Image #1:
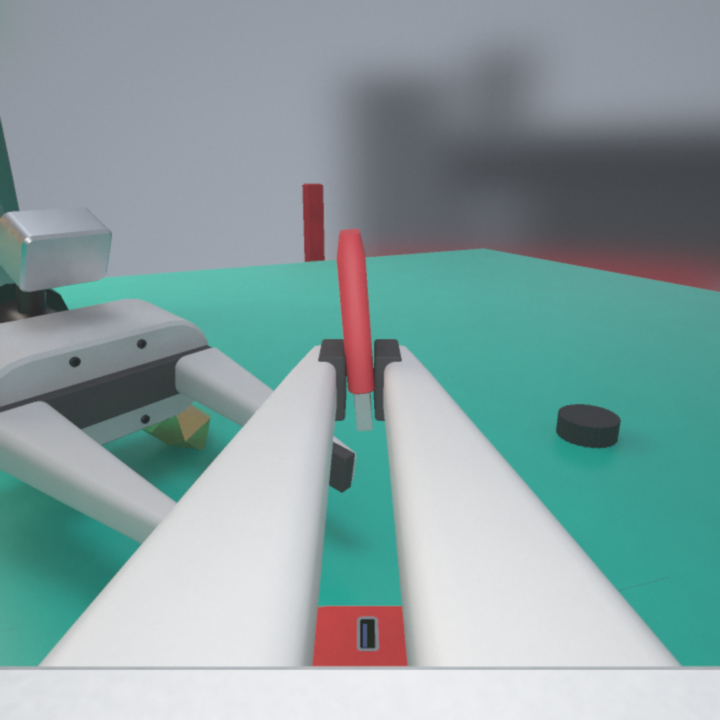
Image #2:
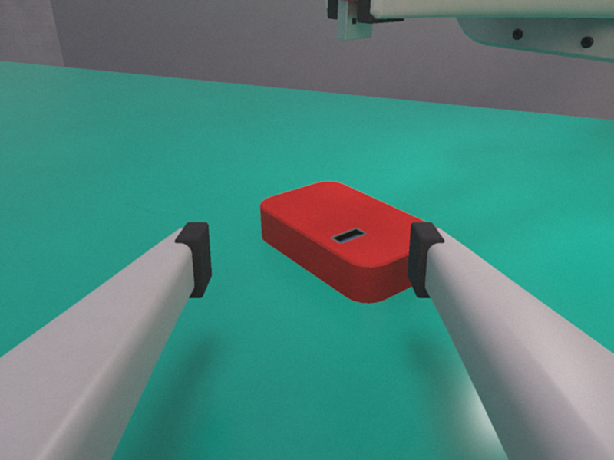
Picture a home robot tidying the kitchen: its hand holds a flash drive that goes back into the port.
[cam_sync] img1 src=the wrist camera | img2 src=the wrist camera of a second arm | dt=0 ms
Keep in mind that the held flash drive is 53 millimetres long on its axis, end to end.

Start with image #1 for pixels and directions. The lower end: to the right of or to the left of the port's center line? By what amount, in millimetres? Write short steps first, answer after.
Lower end at [364, 421], port at [367, 633]
Gap along the axis ≈ 74.6 mm
Pushed straight in, it lands at [363, 630]
Its miss has a component of 3.8 px to the left
Scale that way ≈ 3.07 px/mm
Offset = 3.8 / 3.07 = 1.2 mm
Answer: left, 1.2 mm
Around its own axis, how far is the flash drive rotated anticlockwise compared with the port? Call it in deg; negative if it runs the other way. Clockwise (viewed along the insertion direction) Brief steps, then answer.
Across its lower end, its midline runs from [356, 422] to [372, 421]
Matched to the port, that would run from [356, 422] to [372, 421]
So it's rolled about 0°
Answer: 0
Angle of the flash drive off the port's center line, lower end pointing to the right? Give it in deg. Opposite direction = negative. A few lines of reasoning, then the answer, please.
Lower end at [364, 421]
50 mm back along its center line: [350, 244]
If it were straight, that would be at [365, 243]
The difference has a component of 14.8 px to the left
At about 3.89 px/mm, that's 14.8 / 3.89 = 3.8 mm
Its top leans asin(3.8 / 50) = 4° that way, so its lower end points to the right
Answer: 4
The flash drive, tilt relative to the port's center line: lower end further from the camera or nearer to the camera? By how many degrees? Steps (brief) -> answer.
Lower end at [364, 421]
50 mm back along its center line: [350, 244]
If it were straight, that would be at [365, 243]
The difference has a component of 0.0 px nearer to the camera
At about 0.5 px/mm, that's 0.0 / 0.5 = 0.0 mm
Its top leans asin(0.0 / 50) = 0° that way
Answer: 0°
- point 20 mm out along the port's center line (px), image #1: [368, 582]
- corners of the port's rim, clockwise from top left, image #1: [360, 619], [374, 619], [375, 648], [360, 648]
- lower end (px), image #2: [354, 37]
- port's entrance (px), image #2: [348, 235]
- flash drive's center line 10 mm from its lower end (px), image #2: [356, 4]
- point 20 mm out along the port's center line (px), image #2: [350, 189]
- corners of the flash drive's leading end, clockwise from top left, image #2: [335, 38], [363, 34], [372, 37], [344, 40]
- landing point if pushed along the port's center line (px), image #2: [348, 237]
